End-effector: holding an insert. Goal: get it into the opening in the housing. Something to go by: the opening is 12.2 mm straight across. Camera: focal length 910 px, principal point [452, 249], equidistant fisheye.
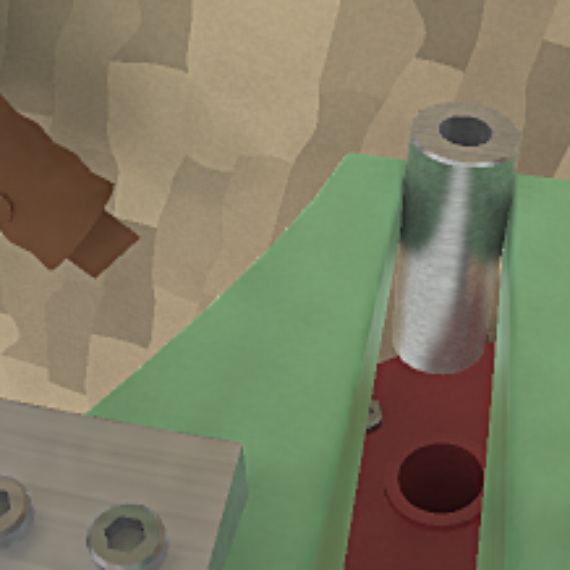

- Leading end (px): [438, 338]
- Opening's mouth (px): [441, 477]
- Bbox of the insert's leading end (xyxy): [392, 305, 484, 374]
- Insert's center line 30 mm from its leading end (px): [464, 137]
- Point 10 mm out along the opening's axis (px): [440, 434]
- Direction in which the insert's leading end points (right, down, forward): [-0.10, 0.74, 0.66]
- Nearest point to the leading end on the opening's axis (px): [438, 357]
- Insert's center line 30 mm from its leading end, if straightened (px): [435, 134]
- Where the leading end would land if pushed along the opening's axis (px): [440, 459]

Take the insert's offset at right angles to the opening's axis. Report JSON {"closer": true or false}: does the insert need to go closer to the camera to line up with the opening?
{"closer": true}

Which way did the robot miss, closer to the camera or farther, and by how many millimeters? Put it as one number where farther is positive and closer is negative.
+3.1 mm

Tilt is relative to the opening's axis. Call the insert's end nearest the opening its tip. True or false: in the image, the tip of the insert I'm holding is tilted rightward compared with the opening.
False
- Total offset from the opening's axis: 3.1 mm
